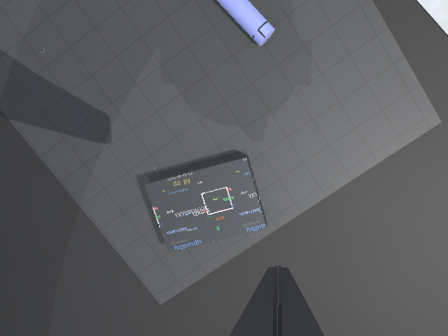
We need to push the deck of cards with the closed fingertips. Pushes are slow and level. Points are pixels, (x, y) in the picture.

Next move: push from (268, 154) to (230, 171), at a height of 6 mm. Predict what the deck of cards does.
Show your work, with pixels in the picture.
In the picture, it goes mostly left.
The center of mass is at (208, 204).
The push's line passes above the center of mass.
Pushing left, above the center of mass, turns it counterclockwise.
Answer: It slides, and turns counterclockwise by about 5° (seen from above).
